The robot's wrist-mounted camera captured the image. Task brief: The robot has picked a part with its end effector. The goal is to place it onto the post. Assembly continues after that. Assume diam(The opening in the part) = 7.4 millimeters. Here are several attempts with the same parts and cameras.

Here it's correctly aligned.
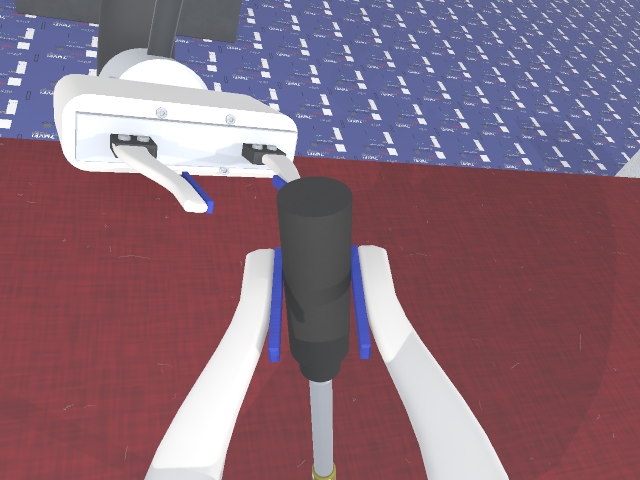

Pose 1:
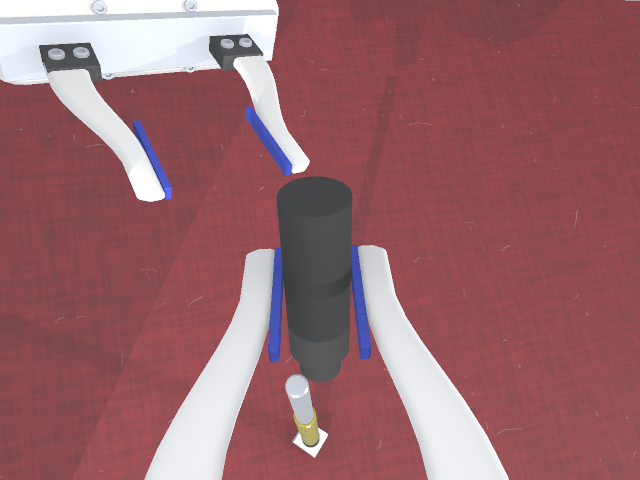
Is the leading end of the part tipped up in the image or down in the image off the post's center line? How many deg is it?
down, 25°
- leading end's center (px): (320, 365)
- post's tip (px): (296, 385)
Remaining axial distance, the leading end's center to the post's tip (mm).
Hard to tell from nearly end-on: about 0 to 12 mm. A look from the side would settle it.

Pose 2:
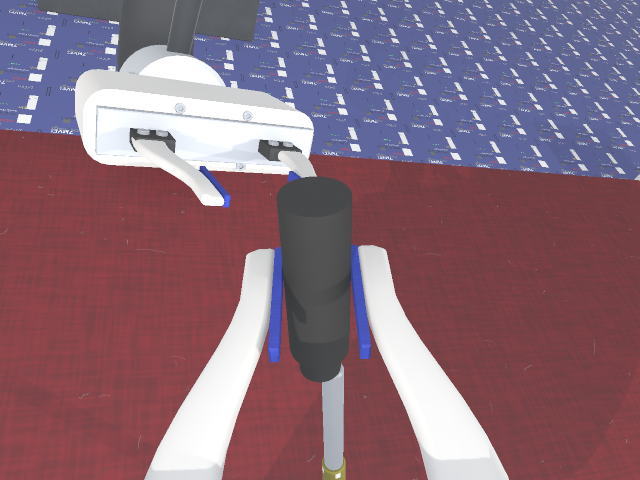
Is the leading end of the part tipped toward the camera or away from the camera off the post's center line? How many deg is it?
0°
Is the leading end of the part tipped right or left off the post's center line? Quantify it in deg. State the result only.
0°
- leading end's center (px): (320, 365)
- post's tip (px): (332, 368)
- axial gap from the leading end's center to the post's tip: 4 mm
